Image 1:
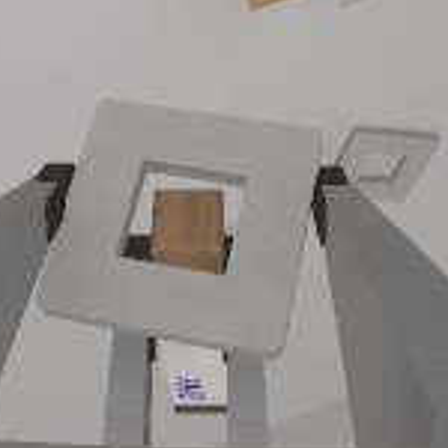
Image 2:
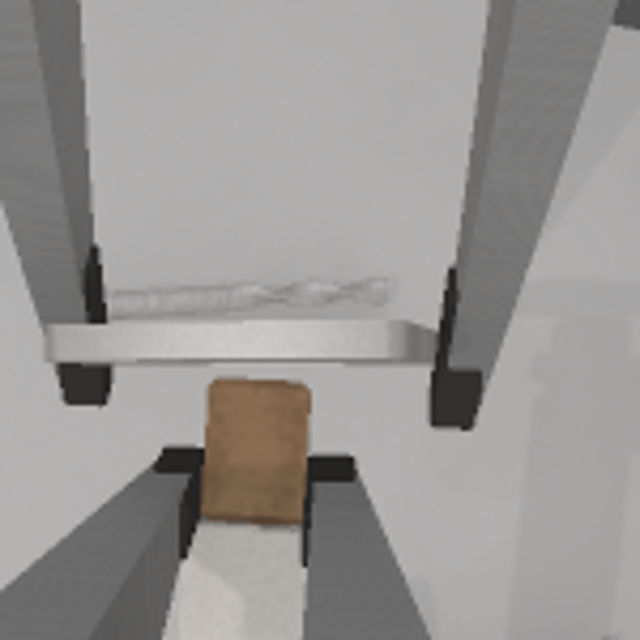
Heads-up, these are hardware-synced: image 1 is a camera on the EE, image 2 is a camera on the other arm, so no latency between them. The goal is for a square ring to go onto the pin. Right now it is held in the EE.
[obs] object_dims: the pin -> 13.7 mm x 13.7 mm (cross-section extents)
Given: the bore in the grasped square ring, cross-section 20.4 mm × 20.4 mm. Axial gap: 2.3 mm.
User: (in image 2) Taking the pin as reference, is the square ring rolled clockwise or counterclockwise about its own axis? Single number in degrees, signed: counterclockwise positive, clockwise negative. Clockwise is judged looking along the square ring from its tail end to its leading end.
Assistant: -11

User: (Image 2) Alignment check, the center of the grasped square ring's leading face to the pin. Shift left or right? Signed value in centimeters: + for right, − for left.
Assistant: 0.0

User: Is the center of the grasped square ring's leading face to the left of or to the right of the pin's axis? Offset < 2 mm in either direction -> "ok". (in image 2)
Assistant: ok

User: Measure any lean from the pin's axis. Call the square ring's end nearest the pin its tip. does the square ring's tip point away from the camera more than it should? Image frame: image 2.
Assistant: yes

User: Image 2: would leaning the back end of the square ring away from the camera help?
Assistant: yes

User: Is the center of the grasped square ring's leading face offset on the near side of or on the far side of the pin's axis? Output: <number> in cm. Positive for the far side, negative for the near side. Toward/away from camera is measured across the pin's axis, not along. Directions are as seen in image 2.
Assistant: -0.3

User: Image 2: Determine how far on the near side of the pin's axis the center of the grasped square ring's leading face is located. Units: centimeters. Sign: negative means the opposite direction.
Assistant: 0.3

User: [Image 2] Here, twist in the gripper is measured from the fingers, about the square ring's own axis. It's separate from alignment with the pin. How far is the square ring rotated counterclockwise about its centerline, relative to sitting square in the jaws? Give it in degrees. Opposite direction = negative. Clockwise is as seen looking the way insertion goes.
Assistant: -11

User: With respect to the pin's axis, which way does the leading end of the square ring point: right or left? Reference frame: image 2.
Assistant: right

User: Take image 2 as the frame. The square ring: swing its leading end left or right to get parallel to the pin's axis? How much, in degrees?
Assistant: left, 3°
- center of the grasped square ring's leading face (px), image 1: (185, 226)
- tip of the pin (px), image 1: (186, 217)
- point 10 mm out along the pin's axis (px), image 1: (184, 190)
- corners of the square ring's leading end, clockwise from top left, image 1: (104, 110), (323, 142), (281, 362), (38, 314)
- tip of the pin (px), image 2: (262, 381)
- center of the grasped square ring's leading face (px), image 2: (261, 363)
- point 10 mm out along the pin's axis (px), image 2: (266, 309)
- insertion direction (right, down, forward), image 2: [-0.06, 1.00, 0.06]
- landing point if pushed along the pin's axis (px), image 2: (260, 380)
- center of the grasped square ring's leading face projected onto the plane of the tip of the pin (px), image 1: (185, 232)
